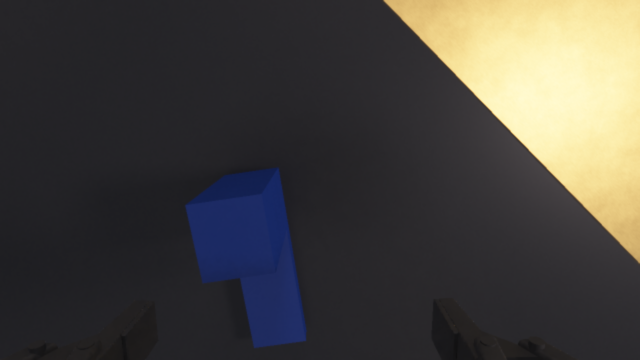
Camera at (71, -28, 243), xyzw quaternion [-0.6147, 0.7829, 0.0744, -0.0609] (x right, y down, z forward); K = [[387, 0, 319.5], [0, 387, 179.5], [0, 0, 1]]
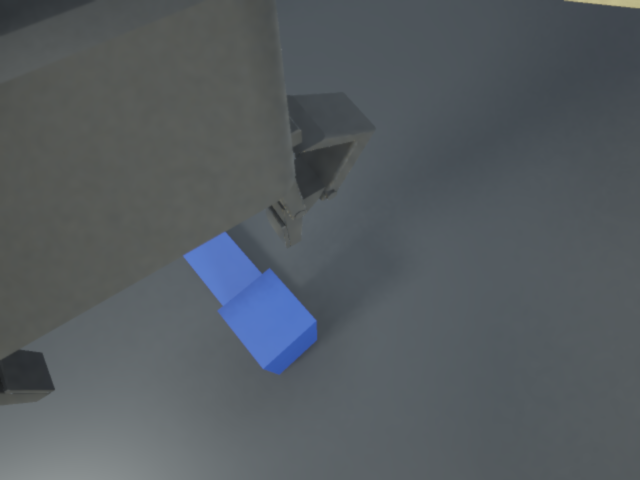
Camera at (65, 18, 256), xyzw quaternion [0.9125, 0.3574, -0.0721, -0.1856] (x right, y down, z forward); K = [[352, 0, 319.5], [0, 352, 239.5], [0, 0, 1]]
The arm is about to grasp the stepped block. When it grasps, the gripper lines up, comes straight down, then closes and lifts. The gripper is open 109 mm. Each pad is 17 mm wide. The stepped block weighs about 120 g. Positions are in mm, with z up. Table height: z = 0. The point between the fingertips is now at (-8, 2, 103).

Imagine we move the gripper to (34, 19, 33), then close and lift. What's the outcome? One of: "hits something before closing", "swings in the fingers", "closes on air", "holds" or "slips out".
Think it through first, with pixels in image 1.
Open fingertips: (155, 191) and (351, 190)
Their height above the table: 33 mm
Way in: clear.
The fingers overlap it by 42 mm from their tips.
Width at the pads: 35 mm
Once gripped, the pads press on it head-on.
Weight: about 120 g
Center of mass: (253, 236), 30 mm horizontally from the middle of where it's gripped
The pads can hold that.
Answer: holds

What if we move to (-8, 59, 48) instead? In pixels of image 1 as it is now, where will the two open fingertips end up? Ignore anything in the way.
(96, 288) and (297, 287)

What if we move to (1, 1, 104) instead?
(149, 301) and (429, 299)

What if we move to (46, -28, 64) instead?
(214, 158) and (448, 156)

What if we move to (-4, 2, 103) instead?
(153, 312) and (430, 310)

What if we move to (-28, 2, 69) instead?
(197, 318) and (419, 316)

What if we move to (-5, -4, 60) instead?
(200, 265) and (417, 264)

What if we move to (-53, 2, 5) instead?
(238, 300) and (402, 299)
